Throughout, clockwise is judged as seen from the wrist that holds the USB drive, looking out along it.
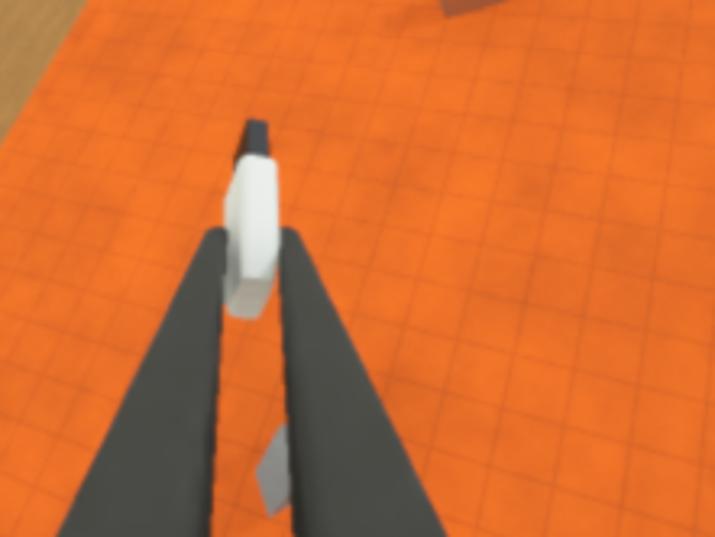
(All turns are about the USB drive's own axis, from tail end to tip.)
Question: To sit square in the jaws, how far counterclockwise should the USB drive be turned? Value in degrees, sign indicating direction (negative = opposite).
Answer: +15.6
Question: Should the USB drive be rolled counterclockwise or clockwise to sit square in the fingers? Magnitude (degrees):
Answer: Counterclockwise, 15.6 deg
